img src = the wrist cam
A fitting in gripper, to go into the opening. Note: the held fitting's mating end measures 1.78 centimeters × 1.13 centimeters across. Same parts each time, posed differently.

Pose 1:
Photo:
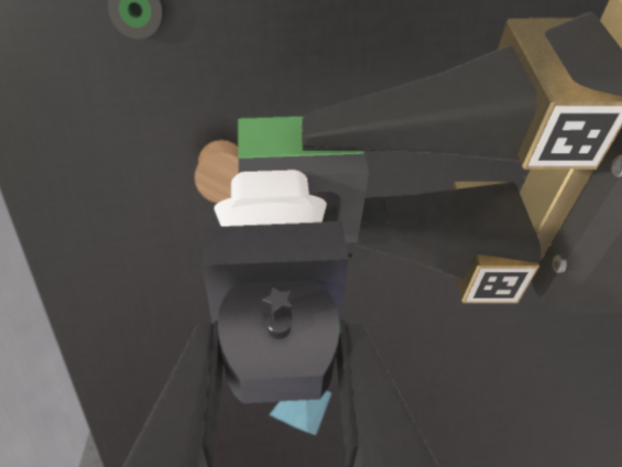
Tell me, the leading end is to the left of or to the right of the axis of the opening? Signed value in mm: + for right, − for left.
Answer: -8
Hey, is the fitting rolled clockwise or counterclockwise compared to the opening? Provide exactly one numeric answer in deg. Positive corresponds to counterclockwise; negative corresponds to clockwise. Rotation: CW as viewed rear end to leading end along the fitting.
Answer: 0
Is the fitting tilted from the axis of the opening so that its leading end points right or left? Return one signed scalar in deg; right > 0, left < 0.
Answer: 0

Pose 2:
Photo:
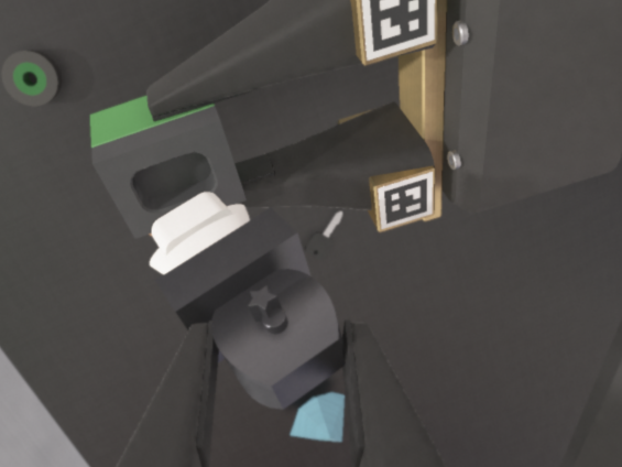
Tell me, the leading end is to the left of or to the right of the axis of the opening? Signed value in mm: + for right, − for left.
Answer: 1
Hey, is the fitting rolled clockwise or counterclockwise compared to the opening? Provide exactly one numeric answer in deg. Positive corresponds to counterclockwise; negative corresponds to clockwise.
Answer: 3
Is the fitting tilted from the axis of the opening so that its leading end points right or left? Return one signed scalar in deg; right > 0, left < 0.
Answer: -16

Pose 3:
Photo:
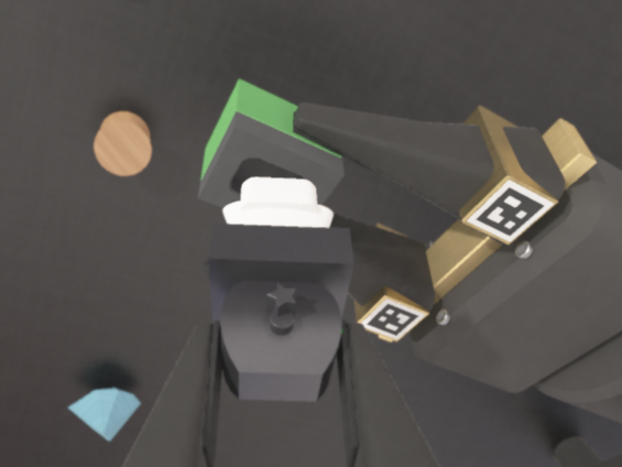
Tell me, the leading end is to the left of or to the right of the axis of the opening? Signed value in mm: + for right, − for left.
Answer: 2
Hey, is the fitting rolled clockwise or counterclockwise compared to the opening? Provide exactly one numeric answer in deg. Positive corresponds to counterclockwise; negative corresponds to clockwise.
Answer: 24
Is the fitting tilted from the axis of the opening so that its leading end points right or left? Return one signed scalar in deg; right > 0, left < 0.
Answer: 0

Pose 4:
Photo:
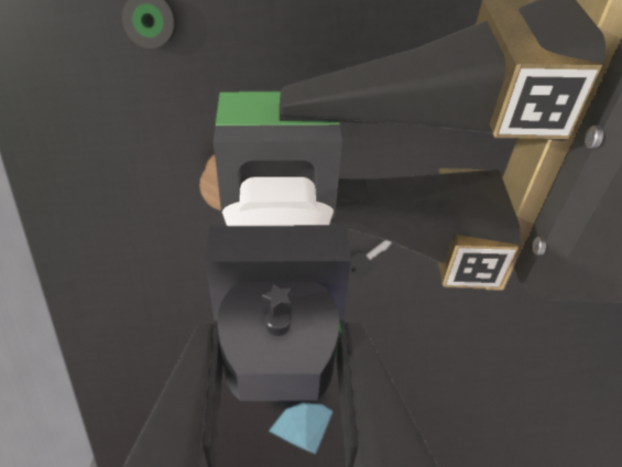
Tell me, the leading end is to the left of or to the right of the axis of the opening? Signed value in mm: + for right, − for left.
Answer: 0
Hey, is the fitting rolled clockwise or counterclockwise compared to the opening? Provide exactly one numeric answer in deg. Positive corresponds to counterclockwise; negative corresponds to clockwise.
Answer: 0
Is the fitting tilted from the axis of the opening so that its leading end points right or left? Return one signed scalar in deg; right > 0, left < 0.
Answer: 0
